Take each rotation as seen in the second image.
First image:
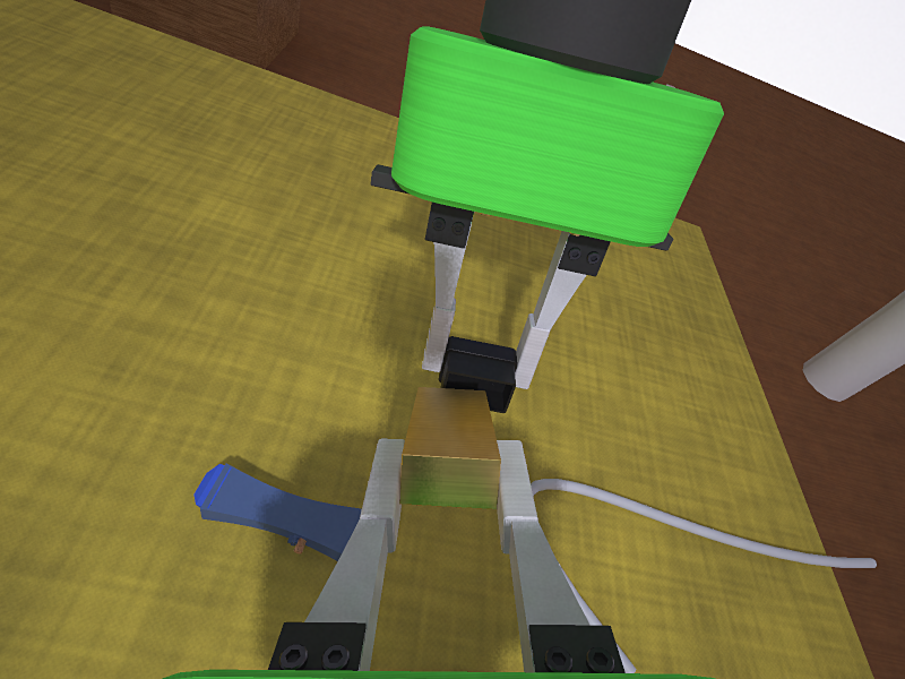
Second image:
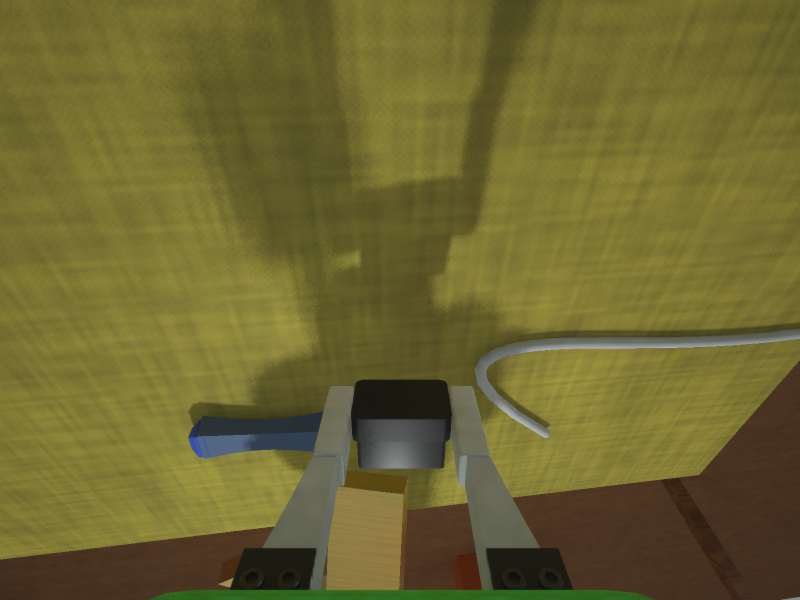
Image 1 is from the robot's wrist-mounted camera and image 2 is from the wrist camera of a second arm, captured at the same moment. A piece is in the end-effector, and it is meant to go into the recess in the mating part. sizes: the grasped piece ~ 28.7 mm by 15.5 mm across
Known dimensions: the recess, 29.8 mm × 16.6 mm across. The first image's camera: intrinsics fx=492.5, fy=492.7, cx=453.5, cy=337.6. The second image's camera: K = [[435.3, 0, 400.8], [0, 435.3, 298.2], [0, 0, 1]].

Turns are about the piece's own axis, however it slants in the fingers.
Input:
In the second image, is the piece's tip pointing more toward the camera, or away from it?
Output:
toward

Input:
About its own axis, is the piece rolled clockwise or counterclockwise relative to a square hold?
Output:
counterclockwise
